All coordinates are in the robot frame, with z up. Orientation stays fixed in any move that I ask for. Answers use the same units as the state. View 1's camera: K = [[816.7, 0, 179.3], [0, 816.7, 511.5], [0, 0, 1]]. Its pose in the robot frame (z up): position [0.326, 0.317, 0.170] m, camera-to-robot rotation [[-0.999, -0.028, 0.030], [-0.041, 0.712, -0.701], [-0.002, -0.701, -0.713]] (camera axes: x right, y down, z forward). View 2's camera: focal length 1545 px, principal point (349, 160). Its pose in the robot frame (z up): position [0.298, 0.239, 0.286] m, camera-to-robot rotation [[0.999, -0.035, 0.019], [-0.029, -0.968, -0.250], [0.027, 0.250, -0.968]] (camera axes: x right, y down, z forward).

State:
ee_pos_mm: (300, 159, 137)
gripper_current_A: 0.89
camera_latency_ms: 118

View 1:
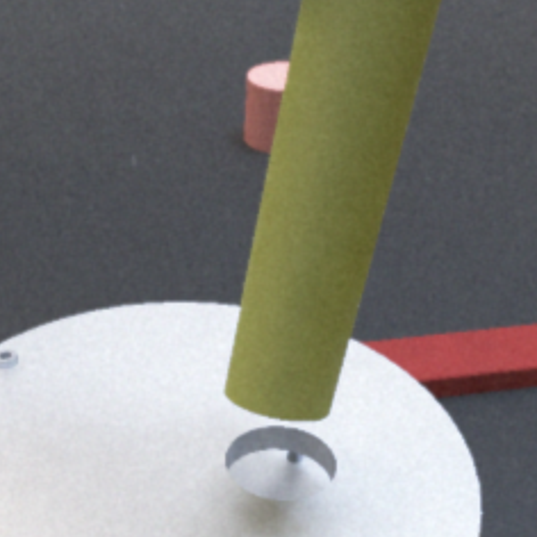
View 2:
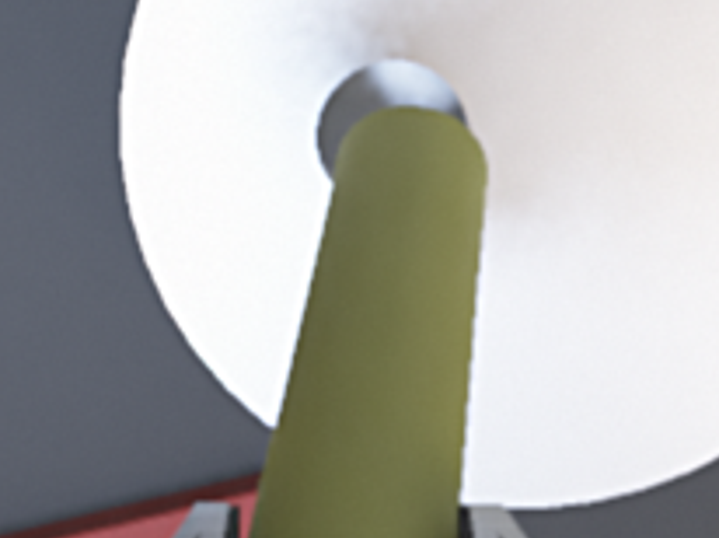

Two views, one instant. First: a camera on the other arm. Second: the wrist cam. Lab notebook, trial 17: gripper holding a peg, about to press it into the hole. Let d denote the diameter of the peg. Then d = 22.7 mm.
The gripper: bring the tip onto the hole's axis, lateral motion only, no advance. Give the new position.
(298, 160, 137)

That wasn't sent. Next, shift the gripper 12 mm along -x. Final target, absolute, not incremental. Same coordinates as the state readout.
(288, 159, 137)
